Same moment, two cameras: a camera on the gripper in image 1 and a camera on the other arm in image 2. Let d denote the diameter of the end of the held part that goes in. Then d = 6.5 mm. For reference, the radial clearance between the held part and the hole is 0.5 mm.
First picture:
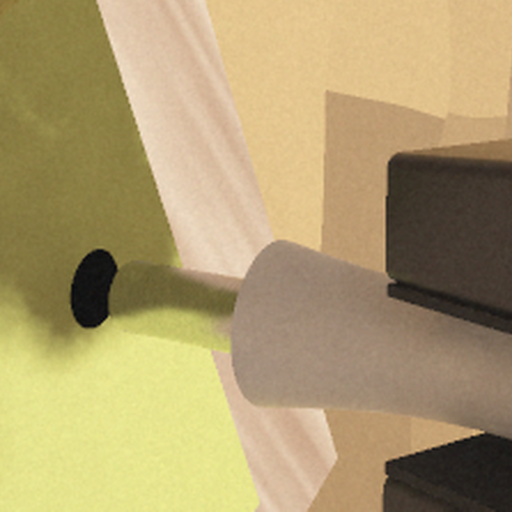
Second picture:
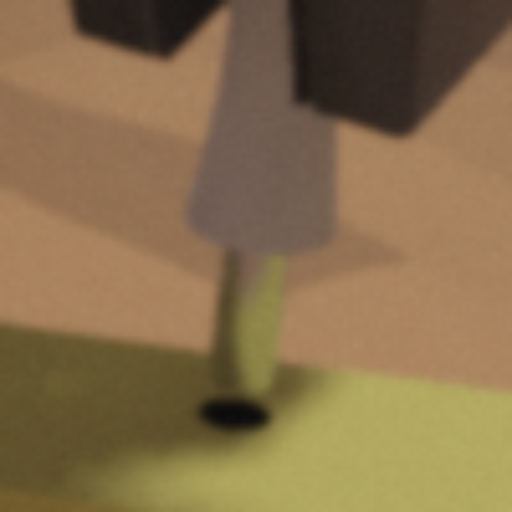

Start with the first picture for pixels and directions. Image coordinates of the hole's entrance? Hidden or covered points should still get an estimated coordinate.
x=95, y=288
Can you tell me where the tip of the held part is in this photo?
x=128, y=295
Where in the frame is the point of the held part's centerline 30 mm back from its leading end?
x=426, y=351
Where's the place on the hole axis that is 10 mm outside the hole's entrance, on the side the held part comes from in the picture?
x=182, y=305
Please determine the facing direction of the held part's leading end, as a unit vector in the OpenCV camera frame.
[-0.83, -0.02, 0.56]
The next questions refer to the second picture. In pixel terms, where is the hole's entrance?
x=235, y=414
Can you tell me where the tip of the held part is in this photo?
x=239, y=377
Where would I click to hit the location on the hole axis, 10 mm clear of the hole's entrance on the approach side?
x=247, y=319
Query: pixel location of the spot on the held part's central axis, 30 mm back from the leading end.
x=281, y=66
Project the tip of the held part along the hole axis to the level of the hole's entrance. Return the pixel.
x=235, y=414
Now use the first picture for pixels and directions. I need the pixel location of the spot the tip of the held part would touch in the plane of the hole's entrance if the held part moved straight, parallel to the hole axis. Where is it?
x=95, y=288
